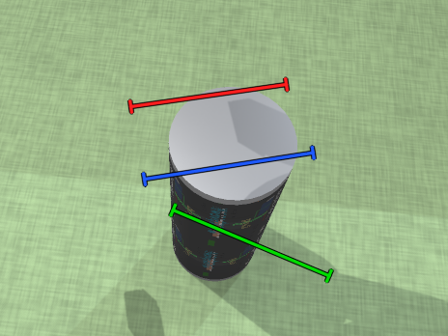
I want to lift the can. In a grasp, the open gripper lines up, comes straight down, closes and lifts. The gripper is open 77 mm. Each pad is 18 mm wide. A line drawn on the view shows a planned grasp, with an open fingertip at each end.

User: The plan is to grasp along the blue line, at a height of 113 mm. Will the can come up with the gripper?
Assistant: Yes
